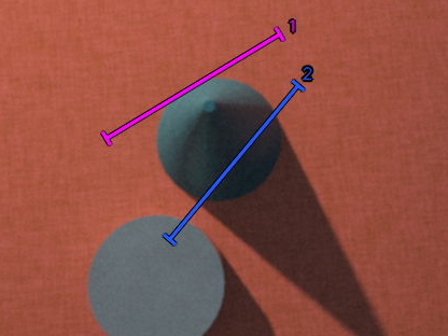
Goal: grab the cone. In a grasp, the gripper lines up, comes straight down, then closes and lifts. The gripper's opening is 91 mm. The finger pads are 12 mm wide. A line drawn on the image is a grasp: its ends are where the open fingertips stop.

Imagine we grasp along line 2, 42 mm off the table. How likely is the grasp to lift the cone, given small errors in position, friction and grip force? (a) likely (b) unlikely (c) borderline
b
